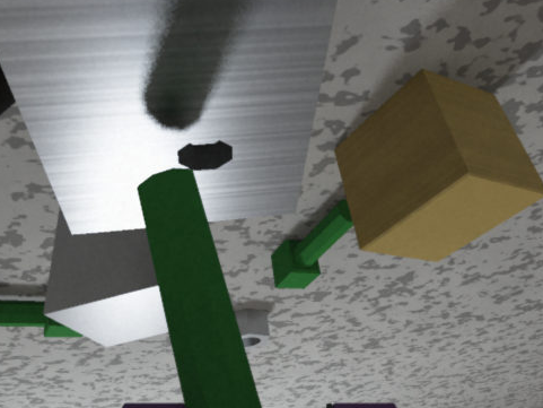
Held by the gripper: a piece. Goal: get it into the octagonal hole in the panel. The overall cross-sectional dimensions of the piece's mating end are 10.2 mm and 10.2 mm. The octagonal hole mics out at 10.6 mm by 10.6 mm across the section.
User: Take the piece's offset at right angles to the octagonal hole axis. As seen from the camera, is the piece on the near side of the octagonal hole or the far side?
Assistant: near

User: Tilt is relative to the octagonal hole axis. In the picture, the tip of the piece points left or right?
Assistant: left

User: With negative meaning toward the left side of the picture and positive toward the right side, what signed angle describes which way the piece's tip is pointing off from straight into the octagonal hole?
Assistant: -13°

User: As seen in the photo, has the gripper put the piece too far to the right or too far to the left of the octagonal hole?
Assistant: It has put it too far to the left.

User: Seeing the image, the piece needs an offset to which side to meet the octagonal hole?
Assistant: The right

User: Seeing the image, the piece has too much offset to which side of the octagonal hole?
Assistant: The left

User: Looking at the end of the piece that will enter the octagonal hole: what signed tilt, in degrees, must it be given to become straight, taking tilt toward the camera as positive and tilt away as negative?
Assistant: -9°
